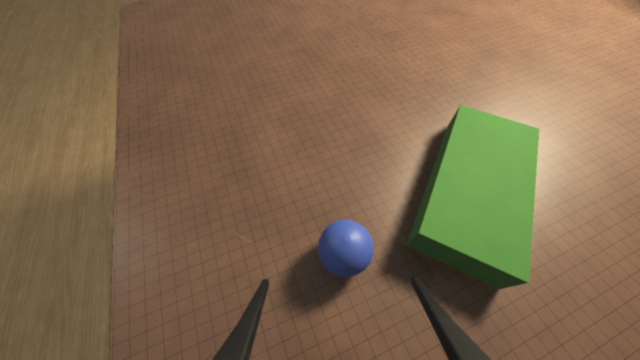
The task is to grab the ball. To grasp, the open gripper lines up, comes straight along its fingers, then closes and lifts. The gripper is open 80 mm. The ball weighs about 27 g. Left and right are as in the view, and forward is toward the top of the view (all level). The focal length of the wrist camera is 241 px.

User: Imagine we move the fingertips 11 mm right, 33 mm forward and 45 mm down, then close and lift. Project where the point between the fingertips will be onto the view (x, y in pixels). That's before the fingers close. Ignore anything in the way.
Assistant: [348, 245]

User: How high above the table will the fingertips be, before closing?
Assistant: 27 mm

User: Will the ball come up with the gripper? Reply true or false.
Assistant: true

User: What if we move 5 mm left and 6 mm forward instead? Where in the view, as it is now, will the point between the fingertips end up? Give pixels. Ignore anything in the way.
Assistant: [331, 270]

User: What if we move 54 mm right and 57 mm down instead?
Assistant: [406, 293]

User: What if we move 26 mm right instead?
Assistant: [386, 281]

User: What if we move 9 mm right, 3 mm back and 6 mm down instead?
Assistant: [354, 289]
